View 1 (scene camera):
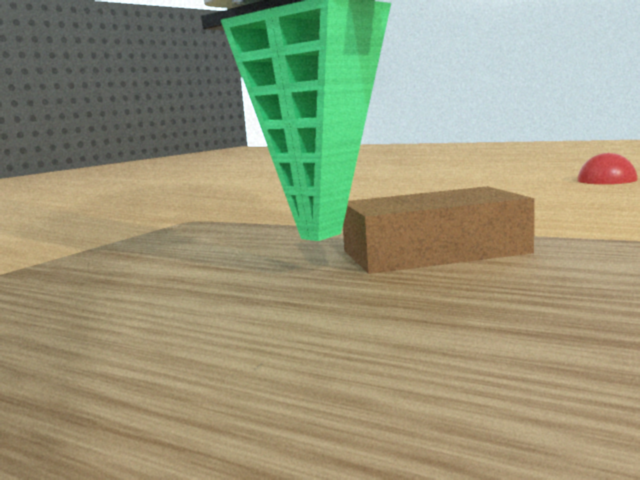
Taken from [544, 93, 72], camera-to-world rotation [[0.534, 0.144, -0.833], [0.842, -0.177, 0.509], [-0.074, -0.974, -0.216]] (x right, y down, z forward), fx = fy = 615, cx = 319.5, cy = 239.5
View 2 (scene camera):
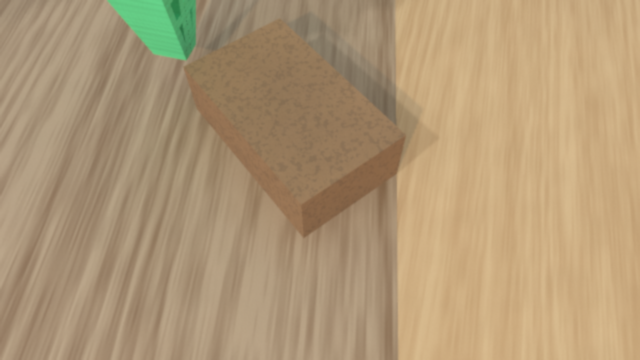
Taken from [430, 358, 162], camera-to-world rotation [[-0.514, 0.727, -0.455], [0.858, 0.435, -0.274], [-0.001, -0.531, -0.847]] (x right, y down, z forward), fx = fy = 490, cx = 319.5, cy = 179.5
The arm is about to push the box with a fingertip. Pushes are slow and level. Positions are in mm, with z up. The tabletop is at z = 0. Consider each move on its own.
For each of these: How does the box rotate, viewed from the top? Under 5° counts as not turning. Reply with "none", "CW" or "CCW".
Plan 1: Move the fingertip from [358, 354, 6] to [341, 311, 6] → none
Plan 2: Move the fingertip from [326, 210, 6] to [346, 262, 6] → CCW
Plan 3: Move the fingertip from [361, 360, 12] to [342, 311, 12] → none
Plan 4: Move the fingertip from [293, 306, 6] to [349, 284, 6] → CW
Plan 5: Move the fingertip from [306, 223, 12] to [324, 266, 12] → none
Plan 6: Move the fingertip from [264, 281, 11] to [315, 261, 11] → CCW
